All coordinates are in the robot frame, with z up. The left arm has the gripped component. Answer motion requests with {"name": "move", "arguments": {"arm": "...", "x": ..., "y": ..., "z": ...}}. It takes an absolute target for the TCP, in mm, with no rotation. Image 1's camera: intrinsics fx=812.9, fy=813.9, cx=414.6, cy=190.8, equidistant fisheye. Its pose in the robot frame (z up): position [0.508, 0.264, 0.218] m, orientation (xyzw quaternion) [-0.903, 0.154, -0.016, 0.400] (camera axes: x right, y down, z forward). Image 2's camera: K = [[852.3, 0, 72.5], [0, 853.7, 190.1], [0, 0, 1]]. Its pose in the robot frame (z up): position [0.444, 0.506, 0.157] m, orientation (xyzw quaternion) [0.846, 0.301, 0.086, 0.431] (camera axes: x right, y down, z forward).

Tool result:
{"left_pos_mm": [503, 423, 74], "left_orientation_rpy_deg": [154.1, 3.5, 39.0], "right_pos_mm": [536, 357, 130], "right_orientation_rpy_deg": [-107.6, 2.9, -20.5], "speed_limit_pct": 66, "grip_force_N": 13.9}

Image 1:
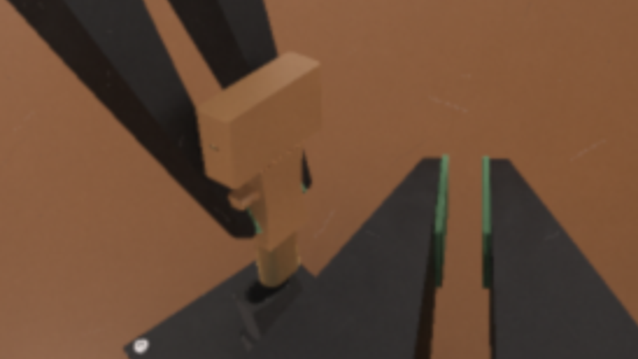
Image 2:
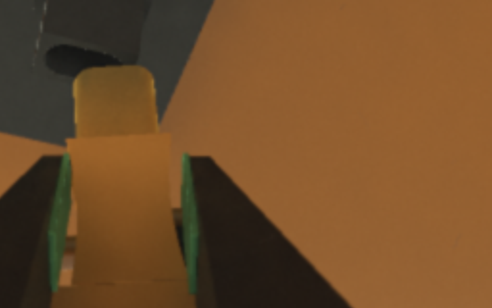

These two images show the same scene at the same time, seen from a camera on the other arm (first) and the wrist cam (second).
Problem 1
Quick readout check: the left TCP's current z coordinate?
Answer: 74

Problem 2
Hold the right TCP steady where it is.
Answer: {"name": "move", "arguments": {"arm": "right", "x": 536, "y": 357, "z": 130}}
